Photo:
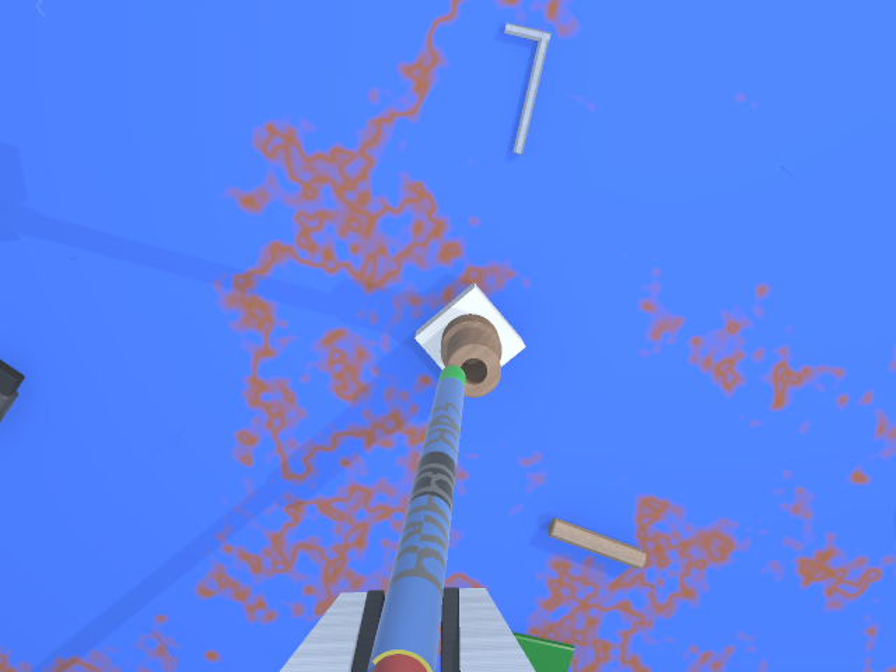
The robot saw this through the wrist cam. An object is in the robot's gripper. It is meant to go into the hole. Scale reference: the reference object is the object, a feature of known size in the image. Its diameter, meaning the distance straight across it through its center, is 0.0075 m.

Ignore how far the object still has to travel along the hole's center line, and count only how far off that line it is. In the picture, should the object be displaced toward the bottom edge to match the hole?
No
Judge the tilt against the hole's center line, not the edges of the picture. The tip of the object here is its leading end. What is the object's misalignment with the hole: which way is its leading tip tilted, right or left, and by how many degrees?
Right, 3 degrees
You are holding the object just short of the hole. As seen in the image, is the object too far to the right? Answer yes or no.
No
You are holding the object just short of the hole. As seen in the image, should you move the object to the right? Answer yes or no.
Yes
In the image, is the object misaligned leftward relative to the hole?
Yes
